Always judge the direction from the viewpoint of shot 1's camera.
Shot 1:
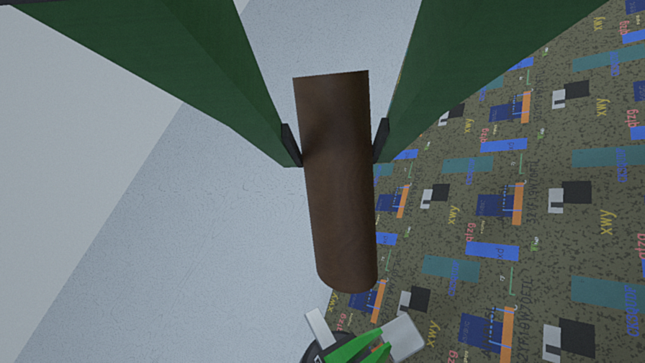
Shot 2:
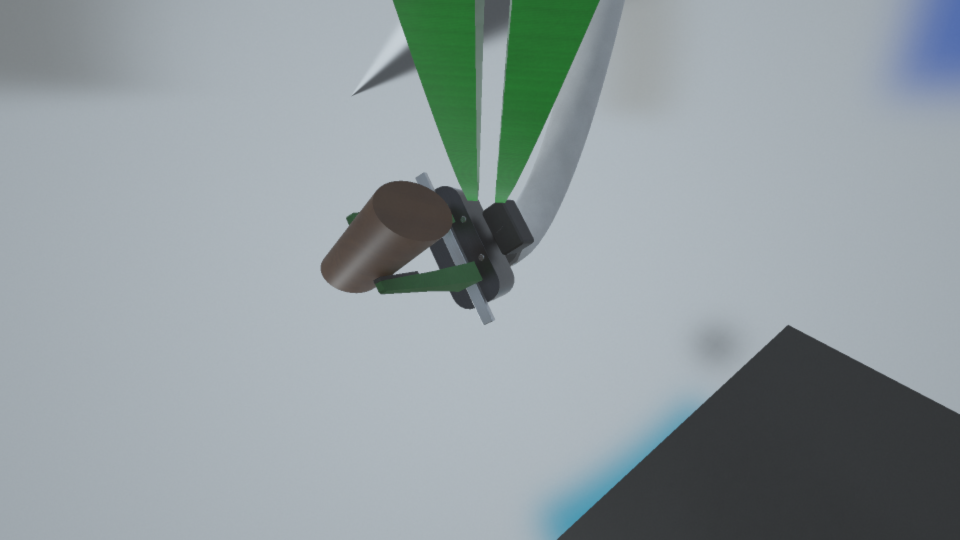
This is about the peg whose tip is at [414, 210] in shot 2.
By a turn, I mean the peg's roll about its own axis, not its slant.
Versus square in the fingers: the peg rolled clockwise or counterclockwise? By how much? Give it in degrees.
Counterclockwise, 26°
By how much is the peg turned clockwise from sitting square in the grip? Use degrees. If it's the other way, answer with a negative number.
-26
